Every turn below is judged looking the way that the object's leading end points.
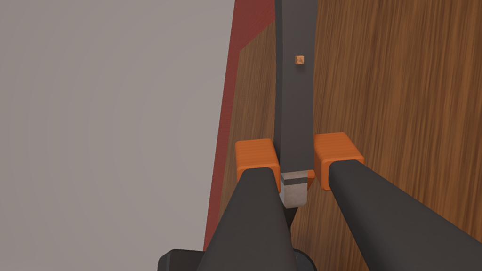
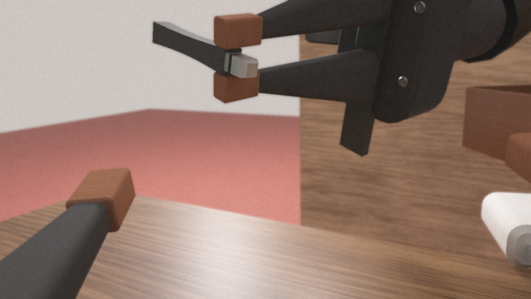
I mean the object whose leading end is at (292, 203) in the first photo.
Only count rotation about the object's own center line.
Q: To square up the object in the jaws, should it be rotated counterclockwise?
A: no

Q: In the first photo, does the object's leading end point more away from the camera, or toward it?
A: away
